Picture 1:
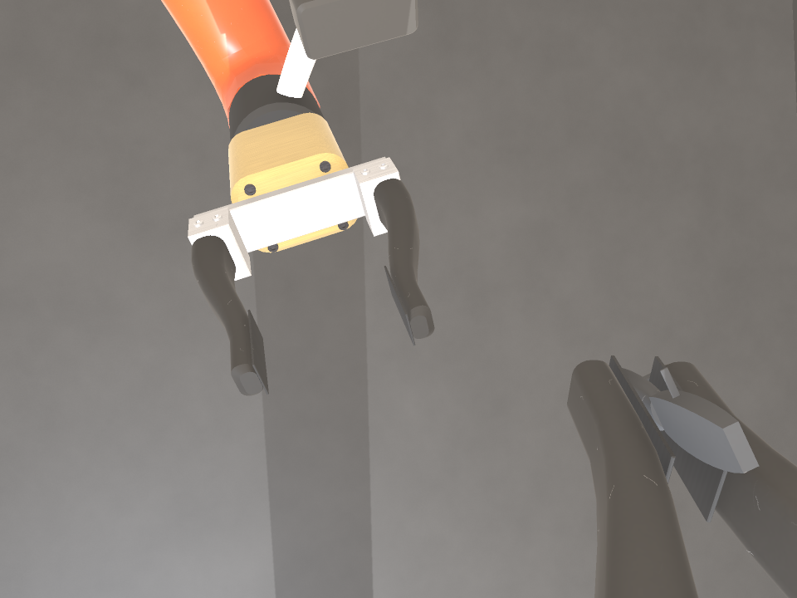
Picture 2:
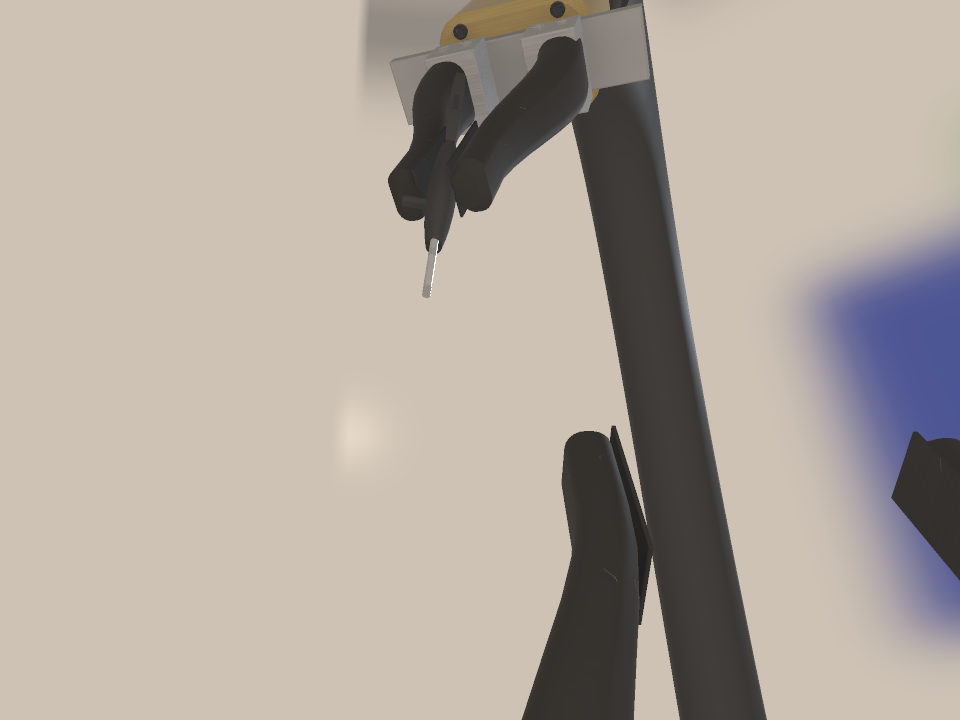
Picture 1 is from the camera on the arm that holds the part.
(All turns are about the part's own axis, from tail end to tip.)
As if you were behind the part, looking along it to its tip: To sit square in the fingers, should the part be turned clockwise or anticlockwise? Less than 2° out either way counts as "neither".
clockwise
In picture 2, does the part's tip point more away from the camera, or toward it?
toward
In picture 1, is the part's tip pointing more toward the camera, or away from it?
away
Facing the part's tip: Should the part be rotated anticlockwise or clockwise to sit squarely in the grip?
anticlockwise
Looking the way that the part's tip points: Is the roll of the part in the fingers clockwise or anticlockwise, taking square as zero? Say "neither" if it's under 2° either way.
anticlockwise
